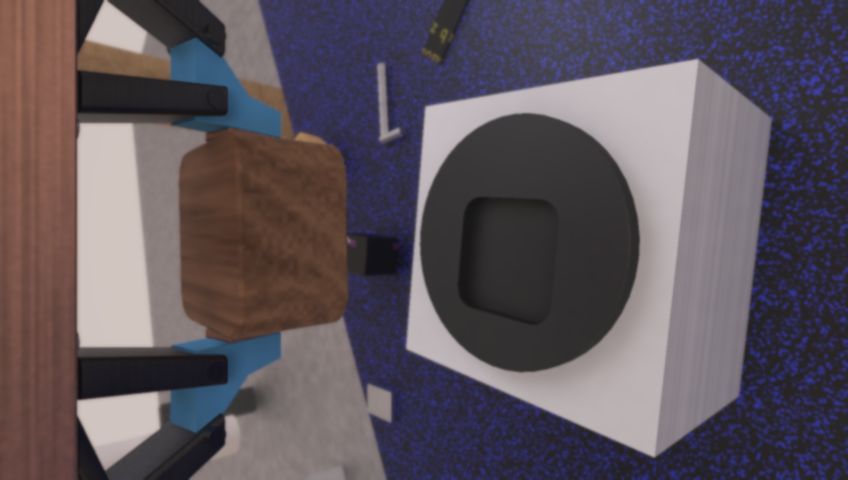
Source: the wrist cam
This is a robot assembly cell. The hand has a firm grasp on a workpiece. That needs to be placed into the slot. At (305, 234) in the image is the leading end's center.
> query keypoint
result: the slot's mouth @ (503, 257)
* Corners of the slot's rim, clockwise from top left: (465, 196), (561, 200), (548, 330), (456, 303)
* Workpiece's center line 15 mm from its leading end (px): (254, 235)
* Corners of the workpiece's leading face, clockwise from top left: (271, 165), (345, 144), (348, 322), (273, 303)
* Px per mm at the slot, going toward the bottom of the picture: 2.4
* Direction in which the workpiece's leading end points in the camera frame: [0.75, -0.02, 0.67]
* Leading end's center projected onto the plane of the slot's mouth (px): (496, 239)
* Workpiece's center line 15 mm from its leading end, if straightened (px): (254, 232)

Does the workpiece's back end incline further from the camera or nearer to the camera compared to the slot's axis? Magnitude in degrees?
0.1° further

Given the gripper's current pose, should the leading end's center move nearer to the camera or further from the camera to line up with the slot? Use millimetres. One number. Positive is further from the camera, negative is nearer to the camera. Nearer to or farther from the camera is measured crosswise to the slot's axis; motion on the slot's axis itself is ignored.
-4

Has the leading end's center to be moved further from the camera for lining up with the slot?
No

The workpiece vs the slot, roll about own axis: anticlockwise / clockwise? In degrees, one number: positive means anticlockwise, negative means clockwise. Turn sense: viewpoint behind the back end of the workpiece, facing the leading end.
5.5

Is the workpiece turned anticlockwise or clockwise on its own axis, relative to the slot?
Anticlockwise

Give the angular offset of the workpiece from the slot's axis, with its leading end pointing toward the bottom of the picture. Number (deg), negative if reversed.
-2.5

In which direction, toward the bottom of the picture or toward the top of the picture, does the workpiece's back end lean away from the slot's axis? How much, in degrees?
2.5° down

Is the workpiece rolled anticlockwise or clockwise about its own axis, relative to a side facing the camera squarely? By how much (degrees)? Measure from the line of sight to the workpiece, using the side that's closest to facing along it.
0.2° clockwise
